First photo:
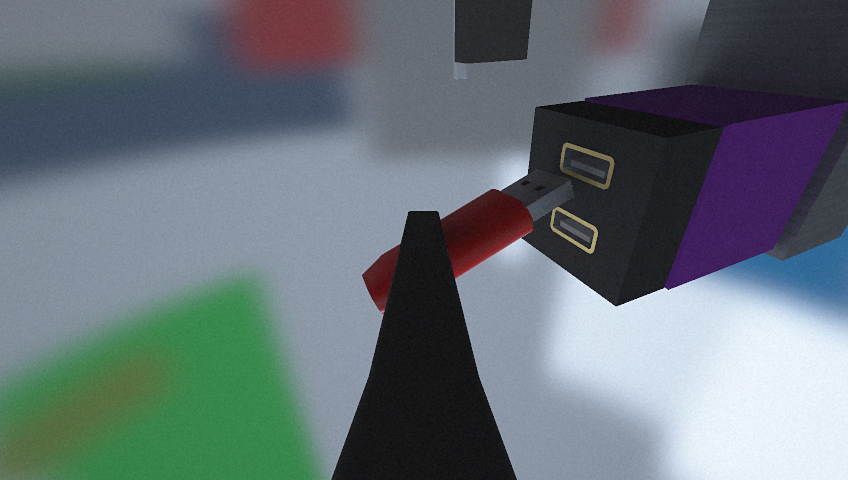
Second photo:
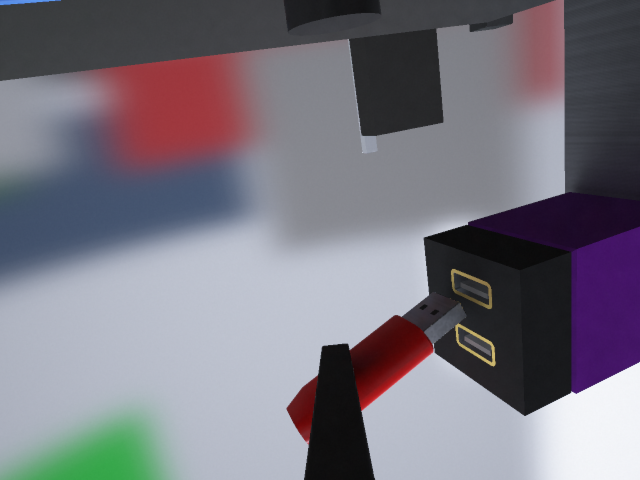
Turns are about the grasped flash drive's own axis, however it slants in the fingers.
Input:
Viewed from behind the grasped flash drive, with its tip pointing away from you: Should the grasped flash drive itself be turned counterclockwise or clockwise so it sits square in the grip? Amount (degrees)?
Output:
clockwise, 7 deg
